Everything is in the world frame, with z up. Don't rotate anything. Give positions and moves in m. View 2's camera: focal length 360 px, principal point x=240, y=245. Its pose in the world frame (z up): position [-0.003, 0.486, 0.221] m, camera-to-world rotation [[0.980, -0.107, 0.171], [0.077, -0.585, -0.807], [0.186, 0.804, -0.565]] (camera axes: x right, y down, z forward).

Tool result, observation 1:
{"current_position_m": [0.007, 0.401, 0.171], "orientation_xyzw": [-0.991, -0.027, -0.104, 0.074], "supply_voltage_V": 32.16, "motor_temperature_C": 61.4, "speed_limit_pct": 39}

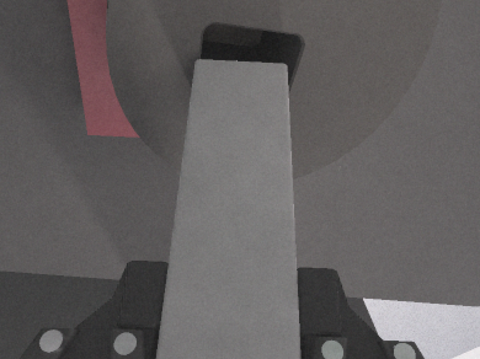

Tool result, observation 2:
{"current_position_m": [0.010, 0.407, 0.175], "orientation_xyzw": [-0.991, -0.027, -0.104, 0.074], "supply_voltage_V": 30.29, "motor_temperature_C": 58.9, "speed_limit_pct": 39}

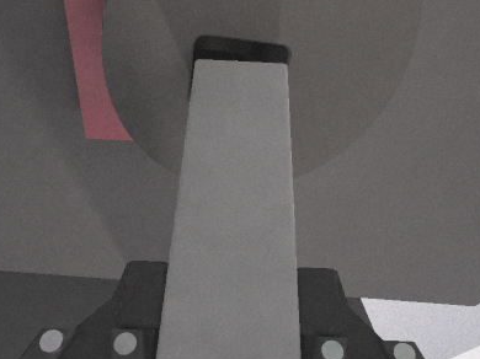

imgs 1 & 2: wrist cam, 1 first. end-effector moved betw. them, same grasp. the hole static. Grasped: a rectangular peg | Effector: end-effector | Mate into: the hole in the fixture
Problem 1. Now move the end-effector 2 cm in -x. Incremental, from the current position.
[-0.020, 0.000, 0.000]
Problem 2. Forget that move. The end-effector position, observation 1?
[0.007, 0.401, 0.171]
